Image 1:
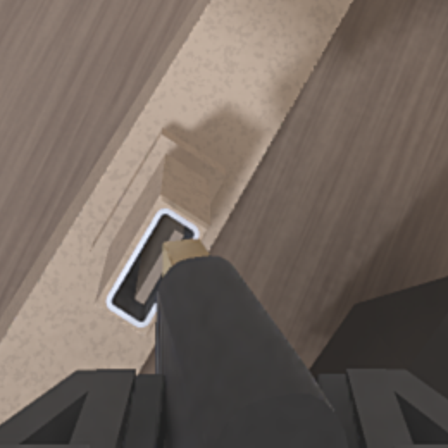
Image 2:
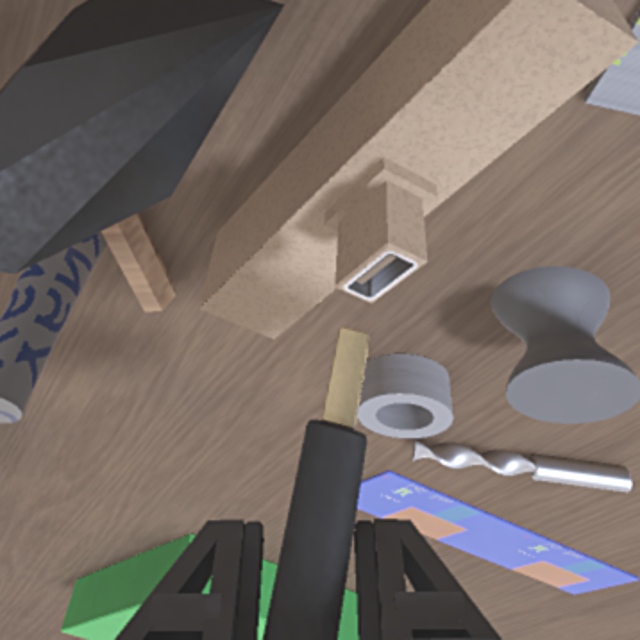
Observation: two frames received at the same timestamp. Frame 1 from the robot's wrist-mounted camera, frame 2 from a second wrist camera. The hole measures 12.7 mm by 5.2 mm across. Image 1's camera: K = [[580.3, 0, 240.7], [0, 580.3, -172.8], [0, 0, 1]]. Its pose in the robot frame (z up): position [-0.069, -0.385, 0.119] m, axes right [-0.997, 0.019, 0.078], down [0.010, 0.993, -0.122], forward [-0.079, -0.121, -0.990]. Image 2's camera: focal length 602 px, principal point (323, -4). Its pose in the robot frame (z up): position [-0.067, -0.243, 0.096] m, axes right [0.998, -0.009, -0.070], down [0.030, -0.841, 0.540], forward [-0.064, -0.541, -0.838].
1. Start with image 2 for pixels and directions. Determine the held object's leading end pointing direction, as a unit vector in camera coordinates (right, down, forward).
[0.23, -0.73, 0.65]
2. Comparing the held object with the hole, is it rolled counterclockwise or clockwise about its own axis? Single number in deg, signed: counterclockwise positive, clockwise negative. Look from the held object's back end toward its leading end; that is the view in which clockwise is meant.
+33
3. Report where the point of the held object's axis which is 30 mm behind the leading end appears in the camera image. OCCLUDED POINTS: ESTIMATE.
(307, 605)
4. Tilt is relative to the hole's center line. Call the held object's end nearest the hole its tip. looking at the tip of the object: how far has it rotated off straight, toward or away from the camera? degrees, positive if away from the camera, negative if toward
-15°
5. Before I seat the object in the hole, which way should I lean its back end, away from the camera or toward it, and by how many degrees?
Toward the camera, by 15 degrees.
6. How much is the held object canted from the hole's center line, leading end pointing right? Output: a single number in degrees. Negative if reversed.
+10
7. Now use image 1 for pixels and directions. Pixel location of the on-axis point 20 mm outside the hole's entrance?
(138, 397)
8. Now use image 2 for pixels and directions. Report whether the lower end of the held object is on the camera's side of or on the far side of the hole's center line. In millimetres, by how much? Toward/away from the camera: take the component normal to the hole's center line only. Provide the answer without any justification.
Far side, 1.6 mm
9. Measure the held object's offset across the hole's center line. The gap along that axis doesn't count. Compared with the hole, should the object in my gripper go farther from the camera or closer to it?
It should go closer to the camera.
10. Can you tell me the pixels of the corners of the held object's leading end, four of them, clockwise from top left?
(339, 325), (369, 332), (367, 351), (340, 344)
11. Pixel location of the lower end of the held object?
(354, 339)
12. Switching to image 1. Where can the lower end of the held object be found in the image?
(181, 301)
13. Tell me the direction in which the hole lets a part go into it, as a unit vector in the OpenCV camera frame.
[-0.08, 0.12, 0.99]
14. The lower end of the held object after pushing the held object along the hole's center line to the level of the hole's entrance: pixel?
(183, 251)
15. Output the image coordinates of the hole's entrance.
(153, 266)
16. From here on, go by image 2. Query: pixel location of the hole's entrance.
(379, 276)
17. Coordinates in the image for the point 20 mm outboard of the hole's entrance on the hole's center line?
(381, 409)
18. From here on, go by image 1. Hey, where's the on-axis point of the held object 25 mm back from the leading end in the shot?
(227, 419)
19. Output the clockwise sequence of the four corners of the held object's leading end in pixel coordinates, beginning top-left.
(162, 241), (200, 237), (202, 365), (162, 371)
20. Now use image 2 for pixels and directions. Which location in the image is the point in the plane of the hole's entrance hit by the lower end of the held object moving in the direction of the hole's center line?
(355, 280)
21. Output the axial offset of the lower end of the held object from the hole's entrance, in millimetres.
9.7 mm
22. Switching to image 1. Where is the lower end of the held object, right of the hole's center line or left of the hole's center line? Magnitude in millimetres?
Right, 3.8 mm
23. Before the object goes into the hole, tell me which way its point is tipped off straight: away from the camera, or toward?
Away
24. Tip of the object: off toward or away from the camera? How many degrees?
Away, 16°
